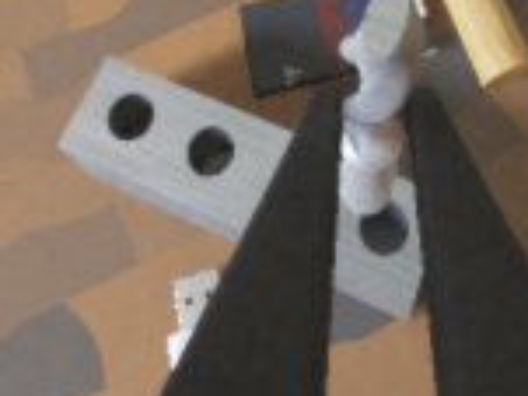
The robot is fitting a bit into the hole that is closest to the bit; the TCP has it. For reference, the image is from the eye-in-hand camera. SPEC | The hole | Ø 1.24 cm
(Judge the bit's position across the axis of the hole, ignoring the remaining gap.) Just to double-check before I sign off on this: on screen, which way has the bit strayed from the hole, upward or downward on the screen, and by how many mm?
Upward, 4.8 mm
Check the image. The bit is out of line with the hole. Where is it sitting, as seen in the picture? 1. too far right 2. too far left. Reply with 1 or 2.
2
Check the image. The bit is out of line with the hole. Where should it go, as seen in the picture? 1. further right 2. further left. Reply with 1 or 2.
1
